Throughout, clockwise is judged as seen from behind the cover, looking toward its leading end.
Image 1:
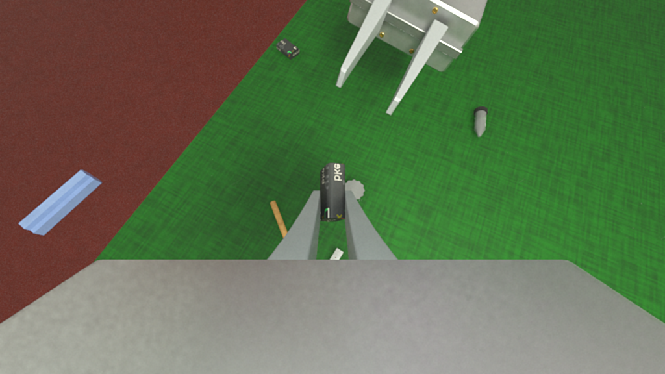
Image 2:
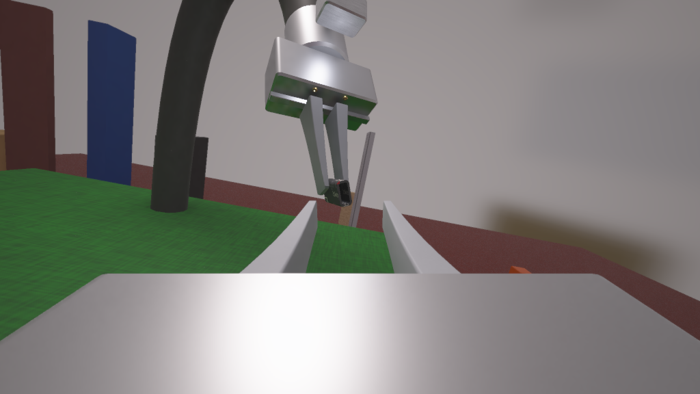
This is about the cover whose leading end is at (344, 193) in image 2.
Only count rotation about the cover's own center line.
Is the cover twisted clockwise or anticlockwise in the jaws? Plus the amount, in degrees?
17 deg clockwise
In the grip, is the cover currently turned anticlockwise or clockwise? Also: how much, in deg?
17 deg clockwise
